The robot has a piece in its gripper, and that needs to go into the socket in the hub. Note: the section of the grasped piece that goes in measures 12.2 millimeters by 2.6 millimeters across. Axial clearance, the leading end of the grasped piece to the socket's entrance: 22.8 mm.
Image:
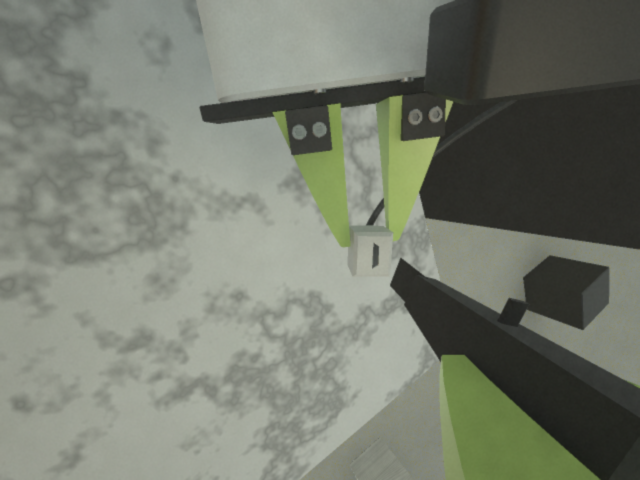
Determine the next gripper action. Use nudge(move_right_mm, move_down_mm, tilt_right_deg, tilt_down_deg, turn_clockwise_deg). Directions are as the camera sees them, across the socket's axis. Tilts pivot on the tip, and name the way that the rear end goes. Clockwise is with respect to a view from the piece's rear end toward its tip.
nudge(-3.4, -0.3, -8, -5, -16)

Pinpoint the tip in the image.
(397, 272)

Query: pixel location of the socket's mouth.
(375, 255)

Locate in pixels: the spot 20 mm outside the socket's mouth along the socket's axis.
(387, 269)

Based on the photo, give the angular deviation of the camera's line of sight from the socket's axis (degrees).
20°

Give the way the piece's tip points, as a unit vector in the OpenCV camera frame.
[-0.17, -0.29, 0.94]

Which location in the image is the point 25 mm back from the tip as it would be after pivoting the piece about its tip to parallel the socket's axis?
(422, 298)

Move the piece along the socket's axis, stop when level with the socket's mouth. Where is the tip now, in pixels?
(383, 256)

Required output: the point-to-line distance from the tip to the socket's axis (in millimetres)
3.4 mm
